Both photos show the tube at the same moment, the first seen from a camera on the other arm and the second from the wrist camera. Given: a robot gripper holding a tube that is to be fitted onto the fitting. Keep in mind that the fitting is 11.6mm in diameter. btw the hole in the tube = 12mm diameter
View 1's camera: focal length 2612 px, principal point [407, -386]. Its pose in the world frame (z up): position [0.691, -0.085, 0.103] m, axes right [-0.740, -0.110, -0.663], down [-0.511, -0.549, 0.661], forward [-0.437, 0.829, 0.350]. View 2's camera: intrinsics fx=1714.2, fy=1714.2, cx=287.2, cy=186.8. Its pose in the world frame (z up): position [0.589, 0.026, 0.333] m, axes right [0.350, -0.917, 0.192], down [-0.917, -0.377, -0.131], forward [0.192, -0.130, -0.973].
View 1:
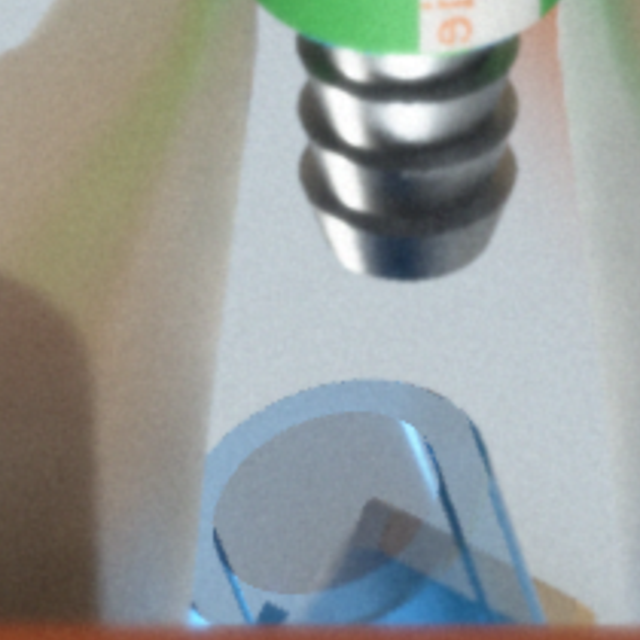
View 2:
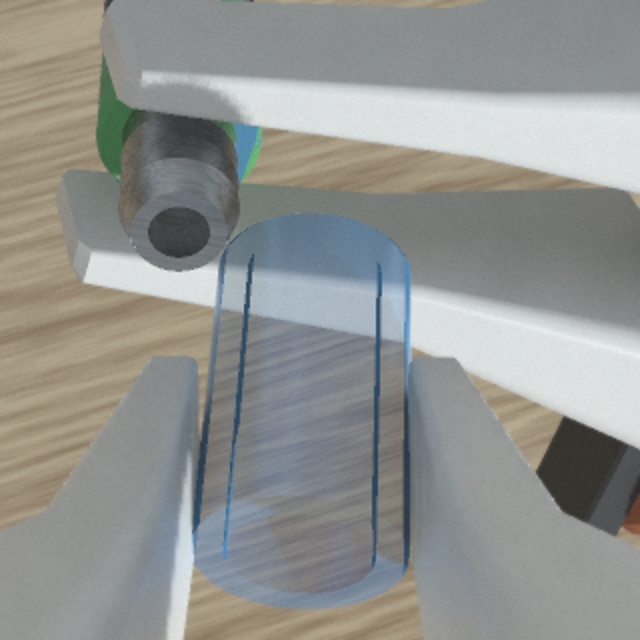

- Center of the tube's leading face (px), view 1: [325, 499]
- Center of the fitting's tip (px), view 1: [407, 226]
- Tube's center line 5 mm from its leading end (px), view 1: [351, 568]
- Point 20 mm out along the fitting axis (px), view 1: [407, 509]
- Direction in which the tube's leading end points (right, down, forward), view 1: [-0.26, -0.86, -0.43]
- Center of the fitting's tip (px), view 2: [179, 232]
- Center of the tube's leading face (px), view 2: [314, 274]
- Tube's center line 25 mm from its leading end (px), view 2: [301, 516]
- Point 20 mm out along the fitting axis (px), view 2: [179, 369]
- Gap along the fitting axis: 8.3 mm
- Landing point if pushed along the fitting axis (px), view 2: [308, 221]
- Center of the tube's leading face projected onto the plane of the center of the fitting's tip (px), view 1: [323, 372]
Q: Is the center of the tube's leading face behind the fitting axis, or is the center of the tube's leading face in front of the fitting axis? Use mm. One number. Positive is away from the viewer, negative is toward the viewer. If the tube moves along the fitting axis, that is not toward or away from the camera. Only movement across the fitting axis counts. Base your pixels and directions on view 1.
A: -11.3
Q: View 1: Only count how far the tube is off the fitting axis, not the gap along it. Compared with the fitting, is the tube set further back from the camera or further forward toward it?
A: Further forward
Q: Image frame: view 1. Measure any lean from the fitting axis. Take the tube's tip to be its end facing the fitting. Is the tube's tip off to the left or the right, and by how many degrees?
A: The left, 15°
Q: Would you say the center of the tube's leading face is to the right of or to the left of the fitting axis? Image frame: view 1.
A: Left
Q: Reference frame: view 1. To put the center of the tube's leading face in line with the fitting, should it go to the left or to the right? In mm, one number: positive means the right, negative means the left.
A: 4.5
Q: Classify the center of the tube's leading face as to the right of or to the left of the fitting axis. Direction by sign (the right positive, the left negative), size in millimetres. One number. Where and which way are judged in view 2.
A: 12.2
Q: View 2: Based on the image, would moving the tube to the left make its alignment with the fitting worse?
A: No
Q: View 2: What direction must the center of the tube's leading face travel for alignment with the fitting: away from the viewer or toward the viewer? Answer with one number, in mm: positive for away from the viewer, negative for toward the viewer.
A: 0.4
